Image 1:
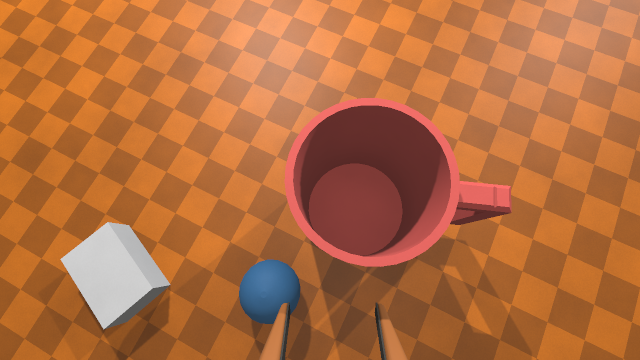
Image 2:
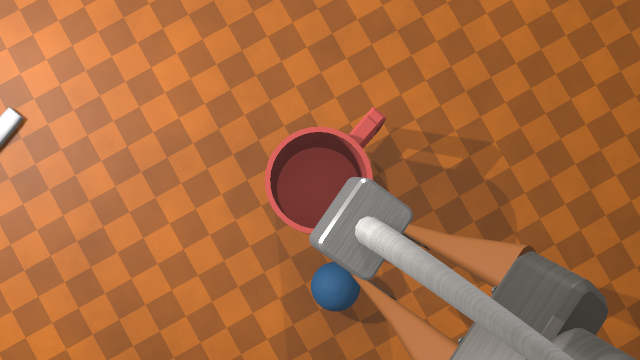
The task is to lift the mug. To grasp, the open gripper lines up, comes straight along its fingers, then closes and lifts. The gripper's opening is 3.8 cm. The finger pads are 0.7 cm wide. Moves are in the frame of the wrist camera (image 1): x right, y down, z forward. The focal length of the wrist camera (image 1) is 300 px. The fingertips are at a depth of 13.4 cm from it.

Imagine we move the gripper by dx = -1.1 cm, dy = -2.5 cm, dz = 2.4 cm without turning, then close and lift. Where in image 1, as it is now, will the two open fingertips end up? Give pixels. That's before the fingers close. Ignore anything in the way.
(273, 240) and (346, 240)

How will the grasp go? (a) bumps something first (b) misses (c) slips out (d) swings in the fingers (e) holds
a
